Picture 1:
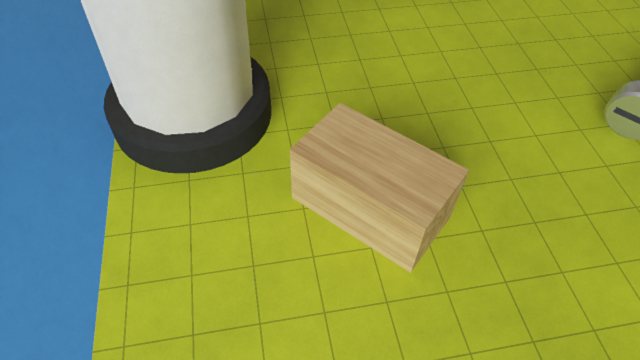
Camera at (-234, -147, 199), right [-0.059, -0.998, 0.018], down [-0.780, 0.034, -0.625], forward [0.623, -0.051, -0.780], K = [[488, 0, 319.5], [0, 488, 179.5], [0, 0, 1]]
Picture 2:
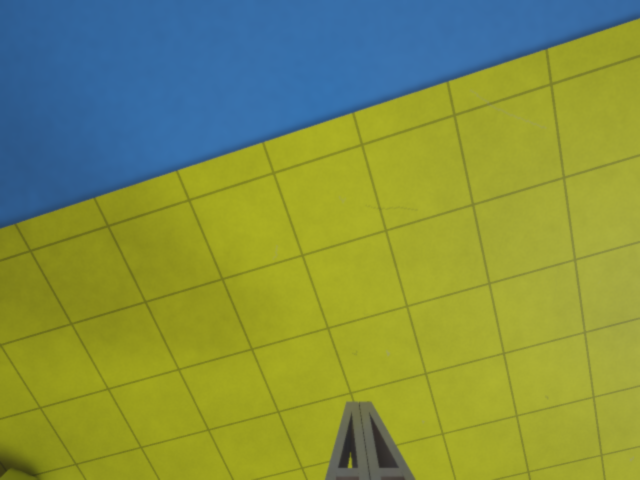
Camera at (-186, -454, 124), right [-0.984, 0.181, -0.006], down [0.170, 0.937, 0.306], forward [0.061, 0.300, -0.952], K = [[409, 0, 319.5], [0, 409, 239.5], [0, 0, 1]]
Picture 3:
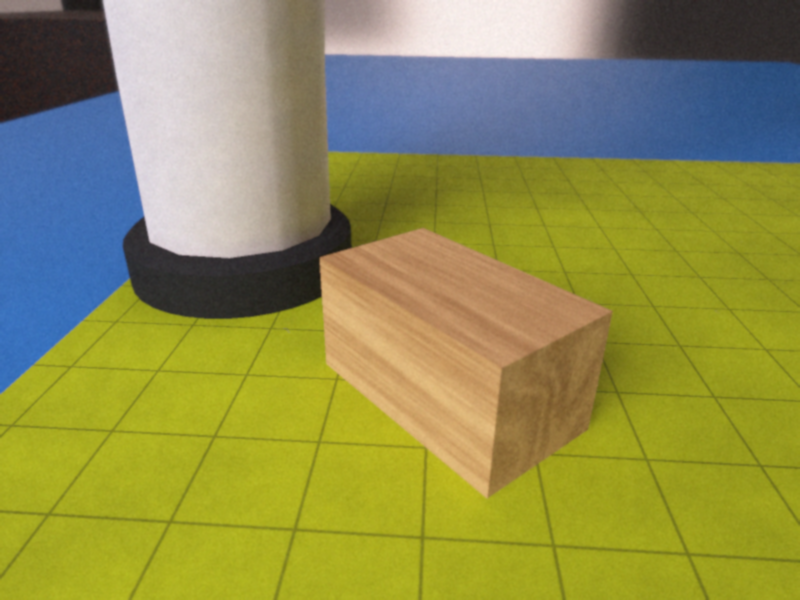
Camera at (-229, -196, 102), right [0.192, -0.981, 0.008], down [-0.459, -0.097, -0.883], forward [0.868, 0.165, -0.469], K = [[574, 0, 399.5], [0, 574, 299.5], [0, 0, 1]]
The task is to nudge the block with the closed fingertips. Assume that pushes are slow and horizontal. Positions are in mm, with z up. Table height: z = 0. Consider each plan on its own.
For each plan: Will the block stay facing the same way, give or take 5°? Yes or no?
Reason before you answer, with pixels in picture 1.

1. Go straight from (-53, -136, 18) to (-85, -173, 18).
Center of mass: (374, 184)
Path: (271, 126) to (349, 171)
The line of the push goes through the center of mass.
That leaves almost no lever to turn it.
Answer: Yes

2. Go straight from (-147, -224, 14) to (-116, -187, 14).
Center of mass: (374, 184)
Path: (485, 287) to (387, 227)
Looking along the push, its line passes 14 mm left of the center of mass.
Pushing on the left turns it clockwise.
Answer: No

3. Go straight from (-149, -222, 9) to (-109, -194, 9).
Center of mass: (374, 184)
Path: (479, 297) to (397, 221)
Looking along the push, its line passes 1 mm left of the center of mass.
That leaves almost no lever to turn it.
Answer: Yes
